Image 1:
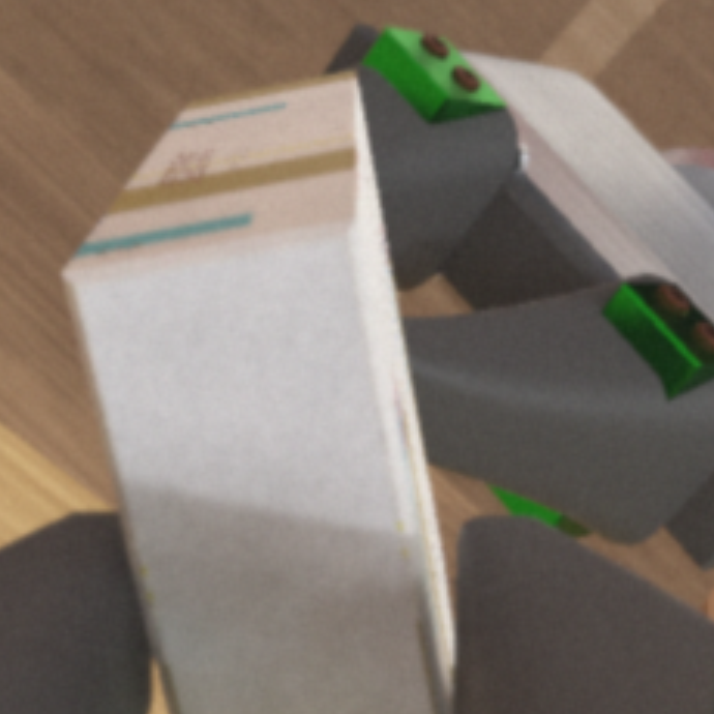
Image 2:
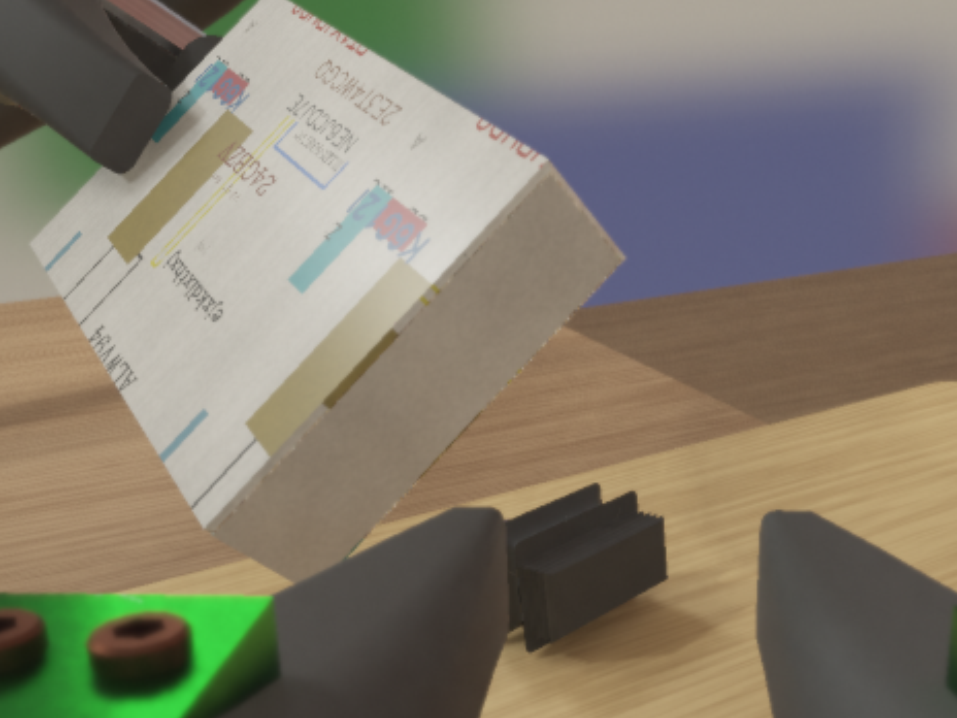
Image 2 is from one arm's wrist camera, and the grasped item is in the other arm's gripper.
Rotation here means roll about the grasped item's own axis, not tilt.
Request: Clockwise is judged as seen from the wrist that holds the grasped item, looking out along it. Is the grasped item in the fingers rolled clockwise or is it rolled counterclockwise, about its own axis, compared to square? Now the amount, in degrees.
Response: 11 degrees counterclockwise

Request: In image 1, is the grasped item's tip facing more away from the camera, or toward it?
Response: away

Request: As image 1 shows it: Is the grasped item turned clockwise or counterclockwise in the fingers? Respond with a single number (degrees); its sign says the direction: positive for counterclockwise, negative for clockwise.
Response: +11

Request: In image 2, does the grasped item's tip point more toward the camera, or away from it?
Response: toward
